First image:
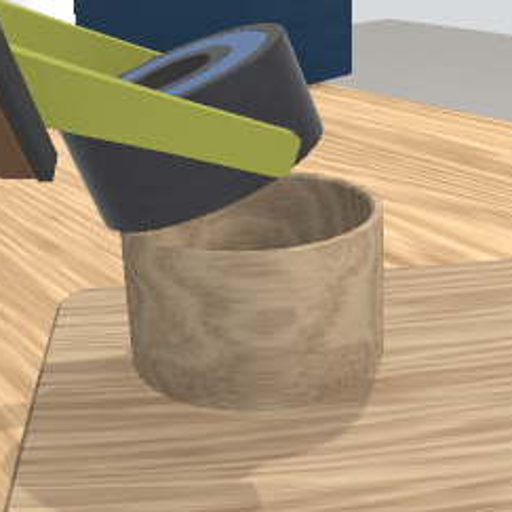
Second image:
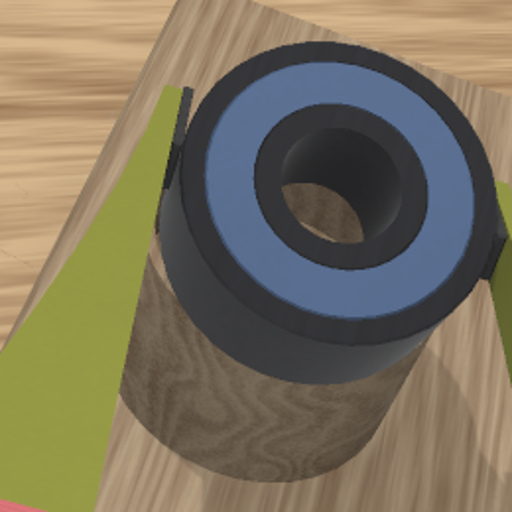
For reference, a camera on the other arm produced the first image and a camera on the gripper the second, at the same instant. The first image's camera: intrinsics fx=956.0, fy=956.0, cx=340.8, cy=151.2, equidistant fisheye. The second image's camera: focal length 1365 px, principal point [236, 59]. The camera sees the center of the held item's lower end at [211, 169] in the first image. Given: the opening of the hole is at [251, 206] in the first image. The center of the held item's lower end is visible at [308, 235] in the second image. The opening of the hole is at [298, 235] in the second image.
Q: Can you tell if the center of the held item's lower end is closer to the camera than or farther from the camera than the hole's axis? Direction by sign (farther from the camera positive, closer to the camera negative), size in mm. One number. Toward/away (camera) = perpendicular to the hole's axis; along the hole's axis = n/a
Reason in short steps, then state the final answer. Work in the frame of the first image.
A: The first image: bottom at [211, 169], hole at [251, 206]
The second image: bottom at [308, 235], hole at [298, 235]
Let g be the gap along the axis, d the offset away from the first image's camera, and s the offset to the right in the first image
s ≈ -5.7 mm
In the first image it looks 5.8 mm out along the axis: 0.95 g + 0.31 d + 0.01 s = 5.8
In the second image it looks 1.1 mm across the axis (right is positive): -1.0 d - 0.05 s = 1.1
Solving: g = 6.4 mm, d = -0.8 mm
Final answer: -0.8

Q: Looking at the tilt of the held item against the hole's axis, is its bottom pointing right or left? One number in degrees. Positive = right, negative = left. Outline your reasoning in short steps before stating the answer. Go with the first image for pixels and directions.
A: Bottom at [211, 169]
10 mm back along its center line: [184, 109]
If it were straight, that would be at [208, 103]
The difference has a component of 23.8 px left
At about 6.83 px/mm, that's 23.8 / 6.83 = 3.5 mm
Its back end leans asin(3.5 / 10) = 20° that way, so its bottom points right
Final answer: +20

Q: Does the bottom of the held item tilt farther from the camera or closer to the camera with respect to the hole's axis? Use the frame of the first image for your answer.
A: farther

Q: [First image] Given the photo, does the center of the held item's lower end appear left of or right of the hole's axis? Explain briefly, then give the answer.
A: Bottom at [211, 169], hole at [251, 206]
Gap along the axis ≈ 6.4 mm
Pushed straight in, it lands at [213, 210]
Its miss has a component of 37.7 px left
Scale that way ≈ 6.6 px/mm
Offset = 37.7 / 6.6 = 5.7 mm
Final answer: left
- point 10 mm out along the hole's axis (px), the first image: [248, 142]
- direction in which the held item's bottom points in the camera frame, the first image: [0.35, 0.88, 0.33]
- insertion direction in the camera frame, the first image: [0.01, 0.97, 0.26]
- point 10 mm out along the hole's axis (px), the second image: [322, 181]
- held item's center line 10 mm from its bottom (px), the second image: [329, 204]
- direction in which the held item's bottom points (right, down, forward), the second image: [-0.19, 0.47, 0.86]
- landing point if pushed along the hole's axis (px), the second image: [293, 269]
